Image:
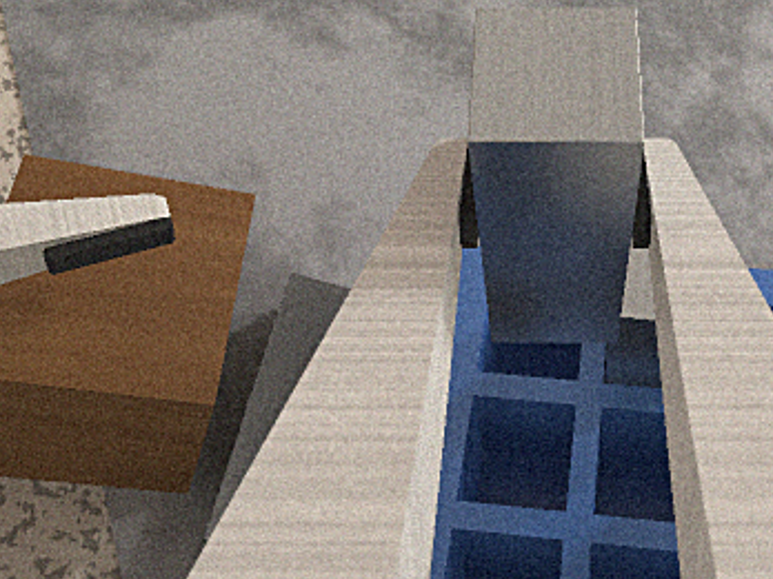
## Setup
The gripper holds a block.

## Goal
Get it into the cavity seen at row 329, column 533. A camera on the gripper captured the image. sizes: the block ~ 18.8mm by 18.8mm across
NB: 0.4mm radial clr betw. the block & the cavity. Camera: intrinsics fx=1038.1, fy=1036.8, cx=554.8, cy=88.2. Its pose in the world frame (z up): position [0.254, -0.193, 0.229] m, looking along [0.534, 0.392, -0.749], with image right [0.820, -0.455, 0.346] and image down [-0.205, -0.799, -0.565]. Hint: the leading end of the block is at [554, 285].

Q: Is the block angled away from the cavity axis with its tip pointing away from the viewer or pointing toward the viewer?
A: away
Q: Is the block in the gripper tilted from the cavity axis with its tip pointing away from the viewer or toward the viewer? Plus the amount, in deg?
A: 3° away
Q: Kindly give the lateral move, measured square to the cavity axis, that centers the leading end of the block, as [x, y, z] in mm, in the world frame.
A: [3.2, 14.7, -2.3]
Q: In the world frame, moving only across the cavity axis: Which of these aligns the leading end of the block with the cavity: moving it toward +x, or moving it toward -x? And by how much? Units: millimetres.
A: 3.2 mm +x
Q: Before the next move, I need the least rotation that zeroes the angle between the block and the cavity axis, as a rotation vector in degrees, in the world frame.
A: [-3, 1, -1]
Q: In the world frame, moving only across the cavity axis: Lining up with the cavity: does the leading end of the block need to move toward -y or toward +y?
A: +y
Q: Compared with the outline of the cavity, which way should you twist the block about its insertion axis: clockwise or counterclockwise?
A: Twist it clockwise.
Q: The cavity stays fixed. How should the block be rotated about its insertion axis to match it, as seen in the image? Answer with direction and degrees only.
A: clockwise 6 degrees
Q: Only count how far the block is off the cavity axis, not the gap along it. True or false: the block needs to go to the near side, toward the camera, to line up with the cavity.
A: False
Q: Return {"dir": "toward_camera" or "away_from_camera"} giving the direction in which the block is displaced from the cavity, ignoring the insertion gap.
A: {"dir": "toward_camera"}
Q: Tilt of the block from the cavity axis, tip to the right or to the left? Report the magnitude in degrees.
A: 1° left
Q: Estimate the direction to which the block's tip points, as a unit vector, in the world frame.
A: [0.31, -0.15, -0.94]
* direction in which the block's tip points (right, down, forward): [0.00, 0.59, 0.81]
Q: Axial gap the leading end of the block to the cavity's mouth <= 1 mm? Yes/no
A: no
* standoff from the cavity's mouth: 44.4 mm
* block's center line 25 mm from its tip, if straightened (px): [551, 196]
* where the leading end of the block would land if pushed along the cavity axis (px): [558, 399]
